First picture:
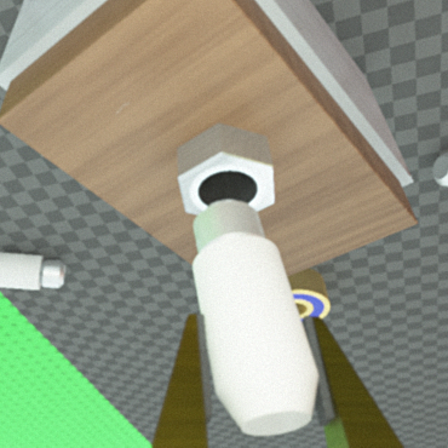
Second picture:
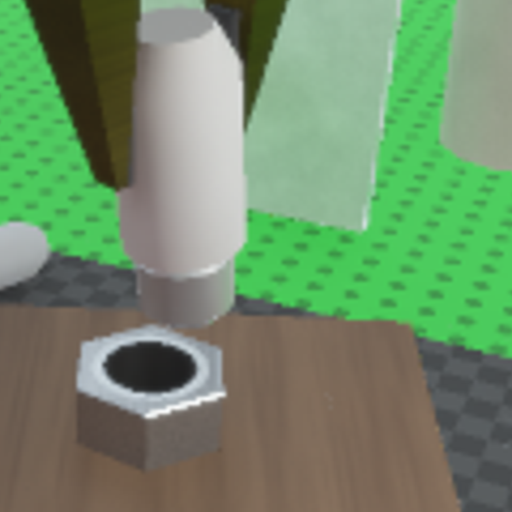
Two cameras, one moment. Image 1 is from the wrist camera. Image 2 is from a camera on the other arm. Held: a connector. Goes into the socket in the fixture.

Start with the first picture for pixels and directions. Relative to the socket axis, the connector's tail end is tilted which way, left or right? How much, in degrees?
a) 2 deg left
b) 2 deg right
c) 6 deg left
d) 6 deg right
d

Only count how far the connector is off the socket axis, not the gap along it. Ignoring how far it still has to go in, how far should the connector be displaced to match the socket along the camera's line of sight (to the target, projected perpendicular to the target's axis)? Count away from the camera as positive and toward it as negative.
+6 mm

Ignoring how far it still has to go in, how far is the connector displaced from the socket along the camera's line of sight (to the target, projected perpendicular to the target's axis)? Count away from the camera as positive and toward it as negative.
-6 mm

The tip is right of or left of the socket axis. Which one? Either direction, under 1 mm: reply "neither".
Left

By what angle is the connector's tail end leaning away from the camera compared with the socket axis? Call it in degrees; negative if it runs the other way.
3

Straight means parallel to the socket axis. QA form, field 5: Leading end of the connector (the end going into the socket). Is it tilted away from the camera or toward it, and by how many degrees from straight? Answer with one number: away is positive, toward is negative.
-3°
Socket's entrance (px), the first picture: x=227, y=191
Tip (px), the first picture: x=223, y=214
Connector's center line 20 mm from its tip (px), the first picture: x=241, y=284
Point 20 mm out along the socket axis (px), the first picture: x=234, y=250
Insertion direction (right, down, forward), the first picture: [0.03, -0.69, 0.72]
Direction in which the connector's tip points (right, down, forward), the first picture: [-0.09, -0.71, 0.70]
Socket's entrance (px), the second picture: x=150, y=367
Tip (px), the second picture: x=187, y=309
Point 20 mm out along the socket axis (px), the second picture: x=155, y=266
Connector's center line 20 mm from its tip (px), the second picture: x=181, y=205
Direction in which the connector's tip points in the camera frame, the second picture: [0.10, 0.77, 0.64]
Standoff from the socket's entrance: 13 mm
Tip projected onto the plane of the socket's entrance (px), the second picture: x=183, y=373
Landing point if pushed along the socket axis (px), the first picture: x=219, y=177
